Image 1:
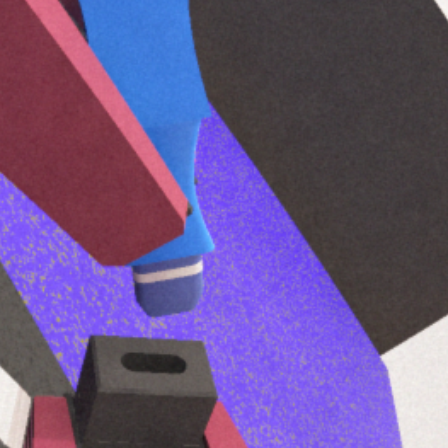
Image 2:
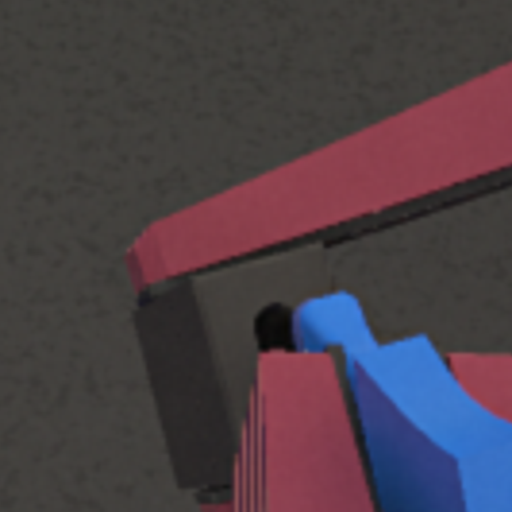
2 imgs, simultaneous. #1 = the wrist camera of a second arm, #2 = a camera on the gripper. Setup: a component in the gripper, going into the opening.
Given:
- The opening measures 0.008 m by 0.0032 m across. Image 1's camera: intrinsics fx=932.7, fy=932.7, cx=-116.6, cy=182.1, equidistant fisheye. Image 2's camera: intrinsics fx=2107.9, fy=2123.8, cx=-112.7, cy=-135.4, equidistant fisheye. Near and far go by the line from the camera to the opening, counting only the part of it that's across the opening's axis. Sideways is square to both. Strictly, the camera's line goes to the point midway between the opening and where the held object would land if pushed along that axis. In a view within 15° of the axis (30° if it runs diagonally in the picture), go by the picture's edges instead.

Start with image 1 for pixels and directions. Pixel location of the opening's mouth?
[154, 363]
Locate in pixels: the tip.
[171, 308]
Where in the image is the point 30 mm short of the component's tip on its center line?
[140, 50]
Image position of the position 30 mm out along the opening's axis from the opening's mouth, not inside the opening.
[219, 137]
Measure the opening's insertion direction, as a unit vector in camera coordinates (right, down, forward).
[-0.05, 0.83, 0.55]
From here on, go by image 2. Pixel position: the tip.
[315, 350]
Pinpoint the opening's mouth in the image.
[286, 361]
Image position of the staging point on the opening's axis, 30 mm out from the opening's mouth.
[422, 316]
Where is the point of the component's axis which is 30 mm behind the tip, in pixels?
[446, 489]
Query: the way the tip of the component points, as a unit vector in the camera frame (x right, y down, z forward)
[-0.02, -0.01, 1.00]
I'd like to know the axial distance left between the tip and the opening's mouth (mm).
8 mm
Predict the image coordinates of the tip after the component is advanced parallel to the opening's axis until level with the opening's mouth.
[284, 360]
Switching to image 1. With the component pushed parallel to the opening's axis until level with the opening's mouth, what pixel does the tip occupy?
[154, 362]
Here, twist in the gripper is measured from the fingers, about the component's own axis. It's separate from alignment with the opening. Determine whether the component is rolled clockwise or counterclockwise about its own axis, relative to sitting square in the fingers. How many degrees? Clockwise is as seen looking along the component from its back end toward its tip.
Counterclockwise, 16.2°
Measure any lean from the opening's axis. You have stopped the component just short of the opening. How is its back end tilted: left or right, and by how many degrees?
Left, 18.0°
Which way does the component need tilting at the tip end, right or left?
Left
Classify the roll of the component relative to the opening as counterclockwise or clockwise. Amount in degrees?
0.0°
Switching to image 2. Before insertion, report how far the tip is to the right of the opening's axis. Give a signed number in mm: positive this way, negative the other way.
0
